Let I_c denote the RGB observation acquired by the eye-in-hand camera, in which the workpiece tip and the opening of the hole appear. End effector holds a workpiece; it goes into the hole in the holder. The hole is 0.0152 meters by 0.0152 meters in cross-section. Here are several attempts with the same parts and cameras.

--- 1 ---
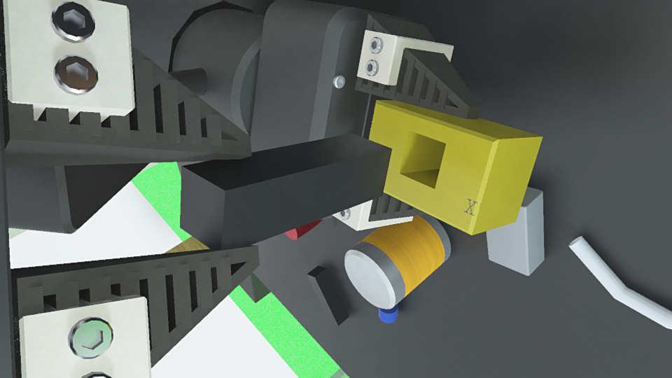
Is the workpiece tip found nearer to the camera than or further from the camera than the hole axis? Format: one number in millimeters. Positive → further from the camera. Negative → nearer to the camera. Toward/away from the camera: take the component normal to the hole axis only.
0.0

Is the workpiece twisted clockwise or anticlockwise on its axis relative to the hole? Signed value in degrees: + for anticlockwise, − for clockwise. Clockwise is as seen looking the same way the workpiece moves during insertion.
-2
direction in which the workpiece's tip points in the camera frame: [0.64, -0.21, 0.74]

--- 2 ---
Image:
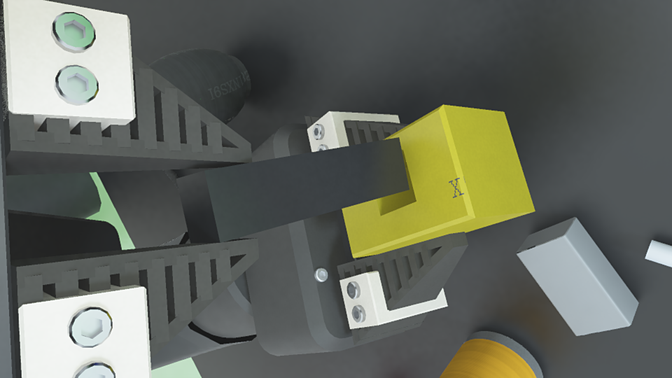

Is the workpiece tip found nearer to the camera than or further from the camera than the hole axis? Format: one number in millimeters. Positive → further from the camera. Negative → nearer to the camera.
-1.5

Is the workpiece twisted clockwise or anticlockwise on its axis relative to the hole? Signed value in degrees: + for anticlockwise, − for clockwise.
-13
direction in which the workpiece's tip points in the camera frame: [0.75, -0.19, 0.64]

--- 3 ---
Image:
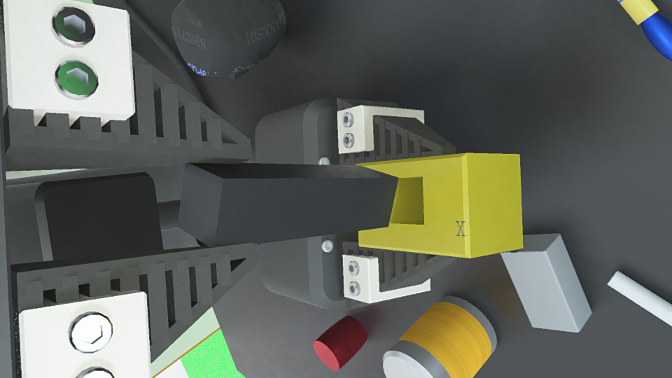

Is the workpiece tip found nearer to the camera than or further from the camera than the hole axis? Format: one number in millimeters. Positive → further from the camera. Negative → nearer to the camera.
-6.8

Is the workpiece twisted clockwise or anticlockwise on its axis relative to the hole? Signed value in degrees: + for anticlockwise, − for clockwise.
-17
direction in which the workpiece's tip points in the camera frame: [0.68, -0.03, 0.73]
